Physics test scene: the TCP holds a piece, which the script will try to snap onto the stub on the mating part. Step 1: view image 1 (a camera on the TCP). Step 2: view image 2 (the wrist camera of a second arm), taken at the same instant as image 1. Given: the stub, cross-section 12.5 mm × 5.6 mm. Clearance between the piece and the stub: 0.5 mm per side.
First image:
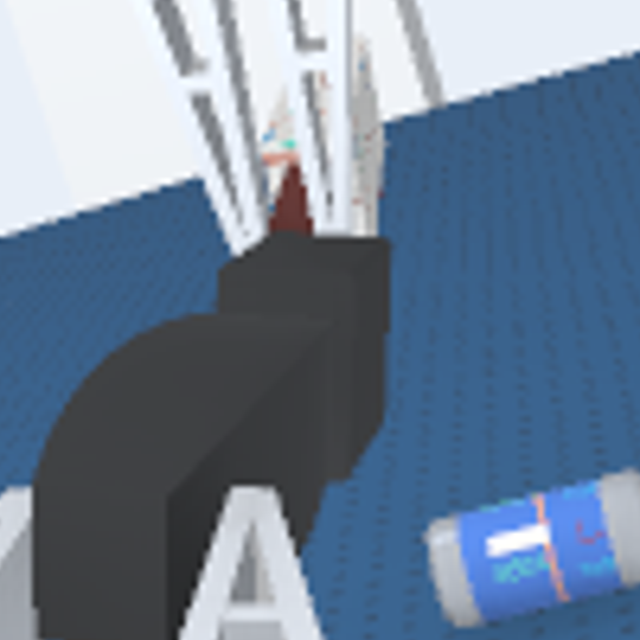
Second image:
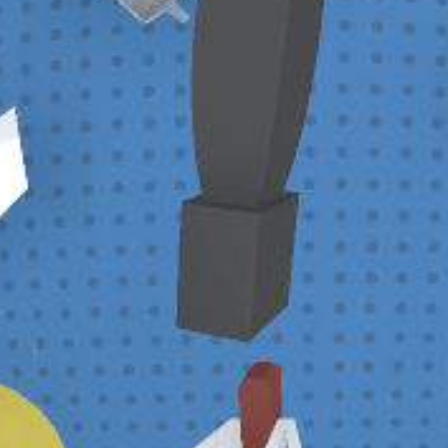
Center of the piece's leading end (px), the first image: (326, 329)
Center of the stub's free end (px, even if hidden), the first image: (295, 309)
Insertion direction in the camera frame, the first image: [-0.01, -0.36, 0.93]
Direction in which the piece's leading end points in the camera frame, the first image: [0.14, -0.27, 0.95]
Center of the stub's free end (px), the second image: (259, 370)
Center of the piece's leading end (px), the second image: (234, 316)
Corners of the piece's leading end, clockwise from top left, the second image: (174, 328), (222, 293), (289, 305), (249, 343)
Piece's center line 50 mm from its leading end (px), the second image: (262, 12)
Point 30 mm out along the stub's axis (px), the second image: (253, 193)
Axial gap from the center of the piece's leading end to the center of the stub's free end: 10 mm
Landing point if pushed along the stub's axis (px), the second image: (237, 370)
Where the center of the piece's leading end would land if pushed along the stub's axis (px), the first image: (330, 302)

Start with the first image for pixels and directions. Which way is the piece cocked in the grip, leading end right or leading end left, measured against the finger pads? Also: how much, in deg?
Right, 9°

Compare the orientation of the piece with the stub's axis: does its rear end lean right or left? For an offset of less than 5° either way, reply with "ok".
Left

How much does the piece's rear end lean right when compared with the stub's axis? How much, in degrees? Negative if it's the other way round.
-10

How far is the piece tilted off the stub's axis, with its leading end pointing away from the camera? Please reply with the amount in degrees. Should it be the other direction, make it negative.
4

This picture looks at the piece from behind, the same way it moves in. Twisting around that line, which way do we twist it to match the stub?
Counterclockwise.

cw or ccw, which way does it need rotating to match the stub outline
ccw

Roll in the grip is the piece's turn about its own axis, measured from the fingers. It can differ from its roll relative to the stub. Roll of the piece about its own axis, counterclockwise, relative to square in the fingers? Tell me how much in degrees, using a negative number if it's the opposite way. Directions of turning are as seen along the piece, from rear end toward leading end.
-3
